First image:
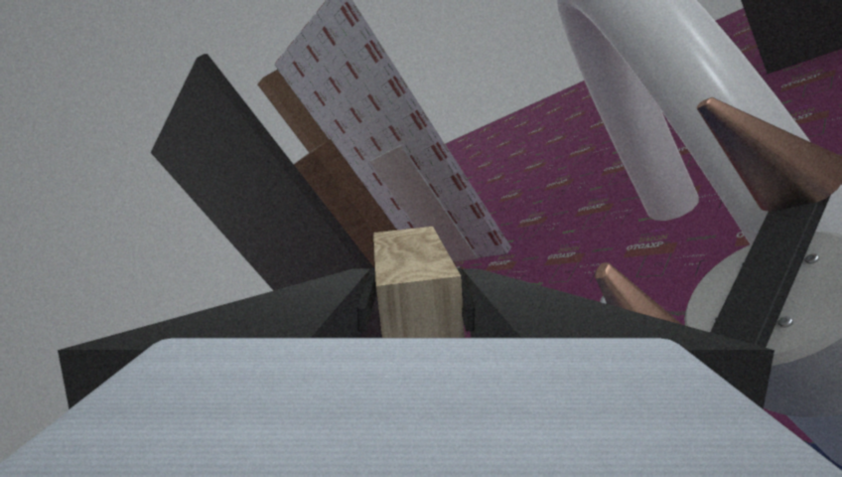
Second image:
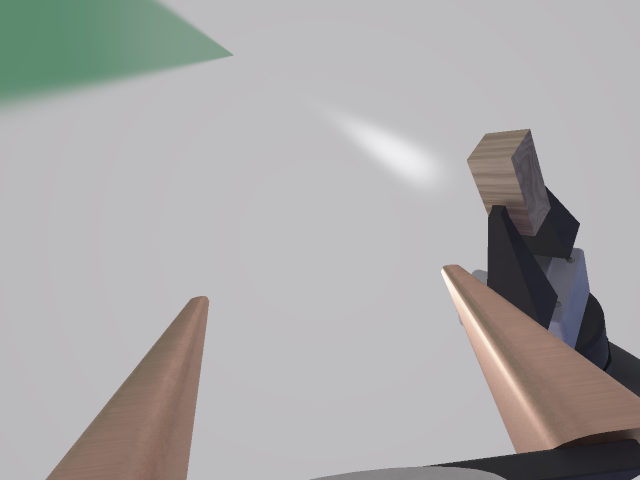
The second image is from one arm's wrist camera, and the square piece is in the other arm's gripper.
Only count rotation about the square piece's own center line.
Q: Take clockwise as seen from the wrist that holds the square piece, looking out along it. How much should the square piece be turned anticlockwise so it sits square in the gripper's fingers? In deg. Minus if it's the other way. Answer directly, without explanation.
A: -5

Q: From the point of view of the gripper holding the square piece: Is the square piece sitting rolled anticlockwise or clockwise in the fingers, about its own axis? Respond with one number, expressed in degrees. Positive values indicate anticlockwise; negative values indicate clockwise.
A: 5

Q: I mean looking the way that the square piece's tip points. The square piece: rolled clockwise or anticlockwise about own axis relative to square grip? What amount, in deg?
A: 5° anticlockwise

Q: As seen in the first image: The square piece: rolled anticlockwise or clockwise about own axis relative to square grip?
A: anticlockwise
